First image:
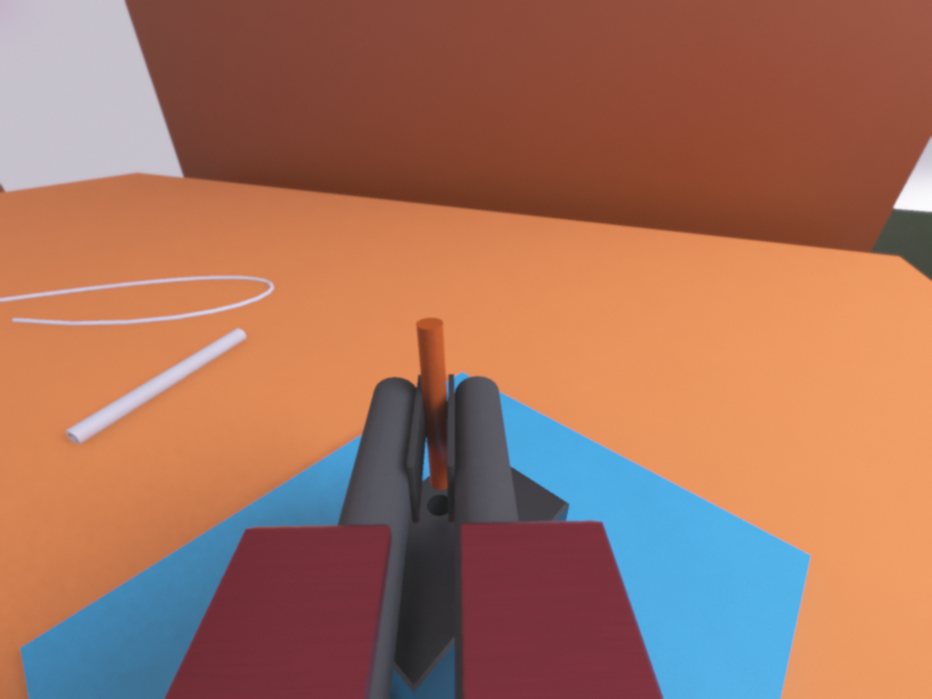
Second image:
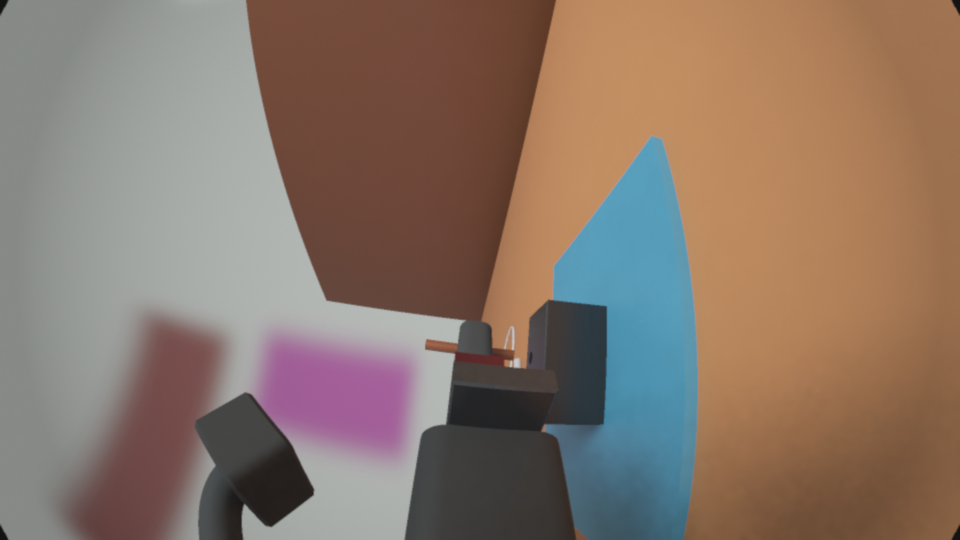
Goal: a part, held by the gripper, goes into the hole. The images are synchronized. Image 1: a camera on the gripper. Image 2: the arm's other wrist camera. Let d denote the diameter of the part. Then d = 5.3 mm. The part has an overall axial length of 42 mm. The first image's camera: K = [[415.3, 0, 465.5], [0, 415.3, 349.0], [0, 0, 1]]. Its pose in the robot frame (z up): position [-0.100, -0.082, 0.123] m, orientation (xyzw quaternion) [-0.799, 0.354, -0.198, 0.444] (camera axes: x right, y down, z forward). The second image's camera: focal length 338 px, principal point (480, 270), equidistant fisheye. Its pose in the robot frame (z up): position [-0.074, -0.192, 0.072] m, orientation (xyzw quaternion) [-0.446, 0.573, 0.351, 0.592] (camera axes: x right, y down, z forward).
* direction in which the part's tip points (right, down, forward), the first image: [0.02, 0.87, 0.48]
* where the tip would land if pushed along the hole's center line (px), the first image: (442, 504)
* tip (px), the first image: (441, 481)
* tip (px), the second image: (513, 355)
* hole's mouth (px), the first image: (439, 505)
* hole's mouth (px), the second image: (530, 358)
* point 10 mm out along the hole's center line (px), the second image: (510, 356)
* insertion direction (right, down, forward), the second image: [0.99, 0.13, 0.05]
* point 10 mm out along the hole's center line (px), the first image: (438, 477)
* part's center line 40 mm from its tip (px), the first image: (430, 334)
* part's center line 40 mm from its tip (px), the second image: (430, 345)
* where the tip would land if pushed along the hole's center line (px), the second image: (530, 357)
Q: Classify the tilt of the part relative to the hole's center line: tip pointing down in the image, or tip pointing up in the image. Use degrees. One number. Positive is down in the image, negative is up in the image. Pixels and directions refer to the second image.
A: 1
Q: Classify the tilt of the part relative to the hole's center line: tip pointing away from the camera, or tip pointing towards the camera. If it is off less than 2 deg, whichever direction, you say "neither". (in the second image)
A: towards
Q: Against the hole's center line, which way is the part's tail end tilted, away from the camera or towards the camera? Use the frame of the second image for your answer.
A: away
